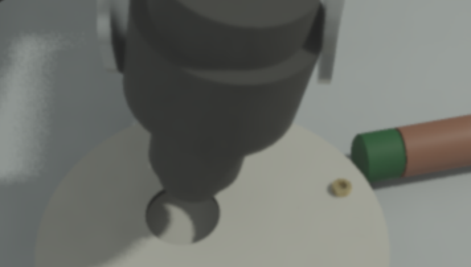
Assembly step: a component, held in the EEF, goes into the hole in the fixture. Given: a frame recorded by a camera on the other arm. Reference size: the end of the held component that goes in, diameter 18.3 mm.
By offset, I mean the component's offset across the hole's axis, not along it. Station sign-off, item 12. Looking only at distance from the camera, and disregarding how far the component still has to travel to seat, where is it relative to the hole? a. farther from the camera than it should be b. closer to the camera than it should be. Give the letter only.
a
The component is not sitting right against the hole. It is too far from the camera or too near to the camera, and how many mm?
Too far from the camera, by 5.3 mm.
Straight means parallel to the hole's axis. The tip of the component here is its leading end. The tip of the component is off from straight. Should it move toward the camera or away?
toward
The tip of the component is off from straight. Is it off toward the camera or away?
away
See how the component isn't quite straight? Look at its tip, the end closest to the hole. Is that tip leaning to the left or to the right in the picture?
Left
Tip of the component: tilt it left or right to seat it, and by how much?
Right by 11.1°
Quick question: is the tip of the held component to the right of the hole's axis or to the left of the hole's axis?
Right
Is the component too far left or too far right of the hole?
right
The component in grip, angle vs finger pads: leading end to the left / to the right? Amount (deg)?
Left, 11.3°
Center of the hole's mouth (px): [182, 213]
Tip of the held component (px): [190, 176]
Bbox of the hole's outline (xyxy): [145, 183, 220, 245]
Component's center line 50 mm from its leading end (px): [224, 31]
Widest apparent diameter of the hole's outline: 75 px
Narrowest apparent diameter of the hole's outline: 61 px
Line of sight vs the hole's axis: 35.9°
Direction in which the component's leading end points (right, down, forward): [-0.13, 0.46, 0.88]
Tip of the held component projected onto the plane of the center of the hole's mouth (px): [192, 197]
